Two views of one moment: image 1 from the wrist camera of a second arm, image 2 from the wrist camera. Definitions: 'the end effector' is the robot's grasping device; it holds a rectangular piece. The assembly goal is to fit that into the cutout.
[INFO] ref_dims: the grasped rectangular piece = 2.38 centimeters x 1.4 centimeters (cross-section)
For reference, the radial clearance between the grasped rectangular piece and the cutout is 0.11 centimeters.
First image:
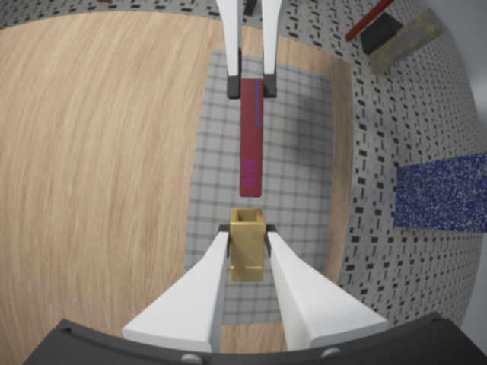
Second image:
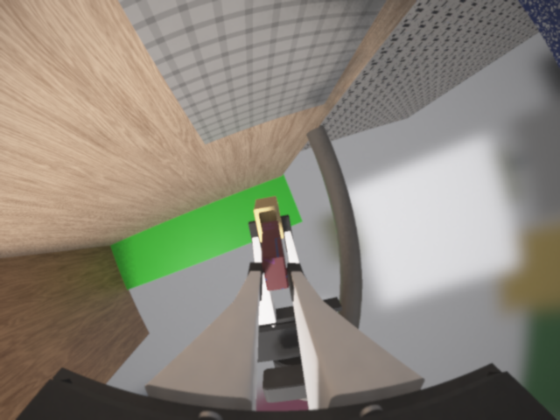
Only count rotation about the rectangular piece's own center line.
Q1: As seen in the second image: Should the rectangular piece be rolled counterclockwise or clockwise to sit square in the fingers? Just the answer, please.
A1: Clockwise
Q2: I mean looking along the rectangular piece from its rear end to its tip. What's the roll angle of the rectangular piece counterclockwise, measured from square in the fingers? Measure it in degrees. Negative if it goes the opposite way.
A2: 10
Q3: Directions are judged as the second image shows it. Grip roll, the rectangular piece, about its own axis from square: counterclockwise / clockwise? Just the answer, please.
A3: Counterclockwise
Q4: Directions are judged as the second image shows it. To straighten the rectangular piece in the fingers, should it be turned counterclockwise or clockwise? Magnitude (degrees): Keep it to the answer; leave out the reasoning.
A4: 10 degrees clockwise
